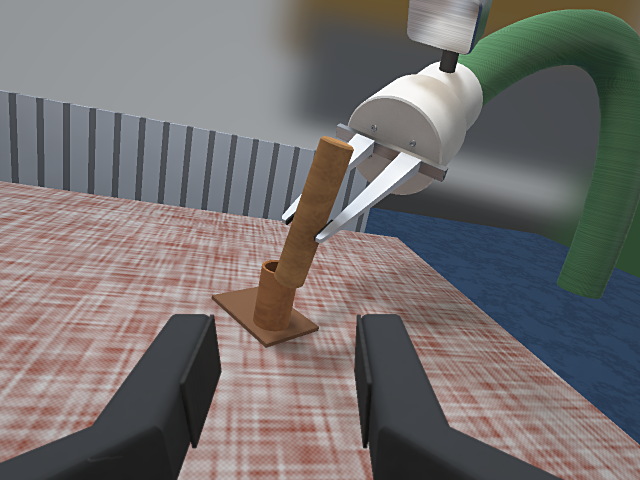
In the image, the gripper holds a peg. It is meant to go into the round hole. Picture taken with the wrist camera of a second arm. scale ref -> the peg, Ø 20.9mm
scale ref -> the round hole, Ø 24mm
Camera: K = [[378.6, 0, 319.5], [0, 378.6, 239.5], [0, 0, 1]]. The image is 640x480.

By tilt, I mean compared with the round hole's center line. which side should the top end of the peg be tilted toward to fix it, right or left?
left
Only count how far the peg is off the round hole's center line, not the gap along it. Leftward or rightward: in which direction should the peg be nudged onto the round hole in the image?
Leftward
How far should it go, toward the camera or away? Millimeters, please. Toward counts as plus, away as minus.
-29.6 mm
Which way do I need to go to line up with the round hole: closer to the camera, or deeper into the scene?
Deeper into the scene.
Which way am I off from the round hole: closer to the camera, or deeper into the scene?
Closer to the camera.
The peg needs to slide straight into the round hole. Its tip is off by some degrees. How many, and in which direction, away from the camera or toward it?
5 degrees, away from the camera.
